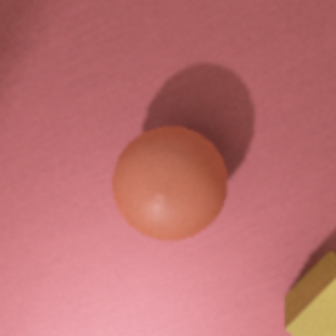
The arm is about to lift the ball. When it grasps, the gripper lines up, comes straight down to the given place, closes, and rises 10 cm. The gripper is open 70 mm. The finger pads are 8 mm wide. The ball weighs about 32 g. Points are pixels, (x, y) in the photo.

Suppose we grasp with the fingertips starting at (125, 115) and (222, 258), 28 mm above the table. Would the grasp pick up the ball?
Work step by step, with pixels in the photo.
Way in: clear.
The fingers overlap it by 19 mm from their tips.
Width at the pads: 44 mm
Once gripped, the pads press on it about 10° from head-on.
Weight: about 32 g
Center of mass: (170, 183), 2 mm horizontally from the middle of where it's gripped
The pads can hold that.
Answer: Yes
